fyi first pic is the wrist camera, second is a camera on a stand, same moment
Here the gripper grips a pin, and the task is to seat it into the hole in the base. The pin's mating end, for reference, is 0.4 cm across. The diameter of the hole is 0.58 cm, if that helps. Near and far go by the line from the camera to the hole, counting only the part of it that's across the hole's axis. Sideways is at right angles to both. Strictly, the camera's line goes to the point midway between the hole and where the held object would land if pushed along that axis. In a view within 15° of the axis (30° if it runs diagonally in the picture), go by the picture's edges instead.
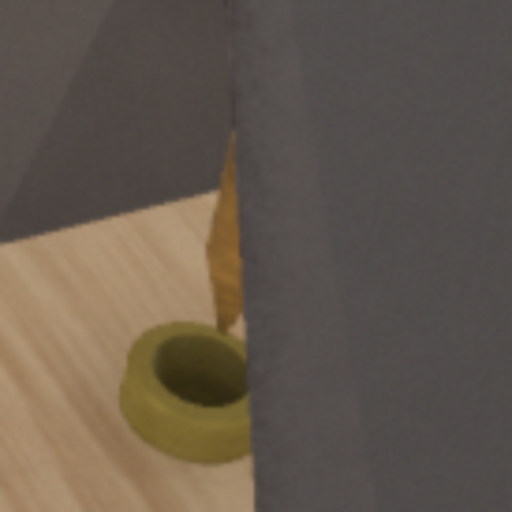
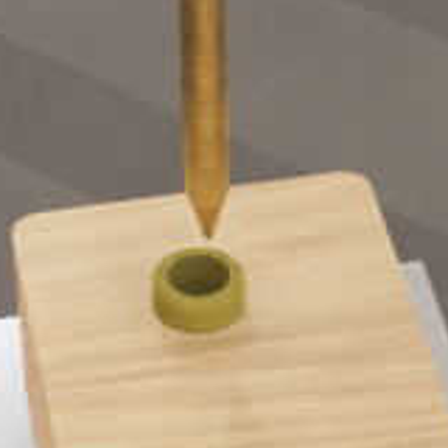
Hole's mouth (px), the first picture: (201, 370)
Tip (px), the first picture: (223, 330)
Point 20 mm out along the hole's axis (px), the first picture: (261, 121)
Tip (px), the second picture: (208, 237)
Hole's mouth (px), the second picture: (198, 275)
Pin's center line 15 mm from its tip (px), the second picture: (204, 108)
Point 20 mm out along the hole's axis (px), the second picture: (193, 104)
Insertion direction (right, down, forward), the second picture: [0.06, 0.75, 0.66]
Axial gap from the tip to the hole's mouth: 4.4 mm
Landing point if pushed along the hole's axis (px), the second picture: (209, 274)
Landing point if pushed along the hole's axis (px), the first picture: (210, 382)

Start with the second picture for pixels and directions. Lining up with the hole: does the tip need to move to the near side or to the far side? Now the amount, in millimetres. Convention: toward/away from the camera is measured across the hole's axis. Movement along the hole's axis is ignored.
Near side, 0.1 mm

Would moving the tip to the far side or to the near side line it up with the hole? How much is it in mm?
Near side, 0.1 mm
